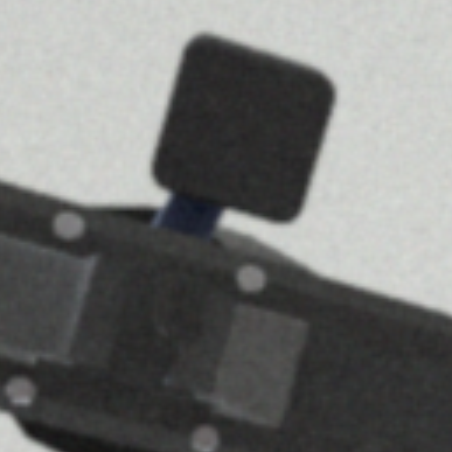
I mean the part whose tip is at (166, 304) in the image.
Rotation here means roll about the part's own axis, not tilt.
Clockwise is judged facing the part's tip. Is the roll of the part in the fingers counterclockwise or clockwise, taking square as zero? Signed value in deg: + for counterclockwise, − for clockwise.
+19

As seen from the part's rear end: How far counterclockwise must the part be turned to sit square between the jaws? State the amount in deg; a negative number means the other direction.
+19

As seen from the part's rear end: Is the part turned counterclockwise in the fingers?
No

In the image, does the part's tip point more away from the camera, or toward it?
Toward

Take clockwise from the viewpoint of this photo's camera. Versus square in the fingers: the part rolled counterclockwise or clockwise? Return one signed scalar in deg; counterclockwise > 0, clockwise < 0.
+19
